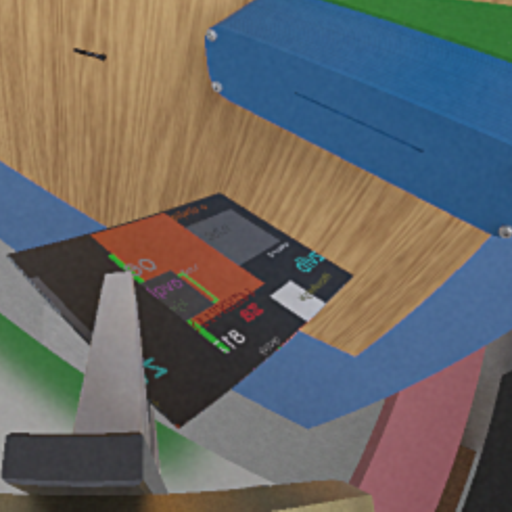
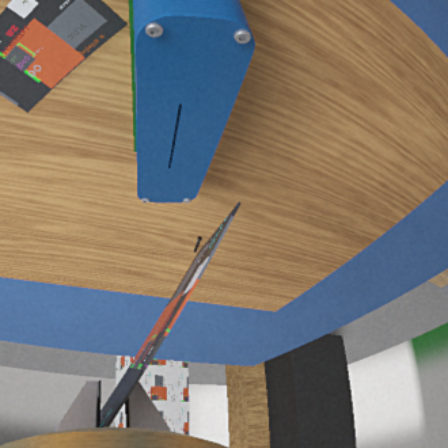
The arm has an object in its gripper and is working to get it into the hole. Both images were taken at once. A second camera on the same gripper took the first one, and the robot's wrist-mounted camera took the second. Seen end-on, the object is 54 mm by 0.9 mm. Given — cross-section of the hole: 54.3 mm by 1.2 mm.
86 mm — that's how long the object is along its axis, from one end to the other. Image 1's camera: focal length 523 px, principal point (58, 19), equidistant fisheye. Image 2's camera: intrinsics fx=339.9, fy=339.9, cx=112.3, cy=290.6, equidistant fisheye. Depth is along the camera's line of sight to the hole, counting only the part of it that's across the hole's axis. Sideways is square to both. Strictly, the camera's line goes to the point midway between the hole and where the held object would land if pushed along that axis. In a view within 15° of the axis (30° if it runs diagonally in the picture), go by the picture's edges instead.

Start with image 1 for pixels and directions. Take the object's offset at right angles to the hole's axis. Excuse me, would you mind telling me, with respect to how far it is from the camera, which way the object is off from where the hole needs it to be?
Too far from the camera
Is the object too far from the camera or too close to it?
Too far from the camera, by 12 mm.
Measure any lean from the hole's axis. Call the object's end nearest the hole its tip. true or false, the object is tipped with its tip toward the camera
false
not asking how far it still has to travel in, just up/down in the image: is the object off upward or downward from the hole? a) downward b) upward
a
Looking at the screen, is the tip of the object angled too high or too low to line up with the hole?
Too low
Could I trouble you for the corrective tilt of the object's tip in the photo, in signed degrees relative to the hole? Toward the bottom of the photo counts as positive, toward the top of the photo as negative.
-7°
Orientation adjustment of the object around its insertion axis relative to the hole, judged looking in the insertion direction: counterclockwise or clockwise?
counterclockwise
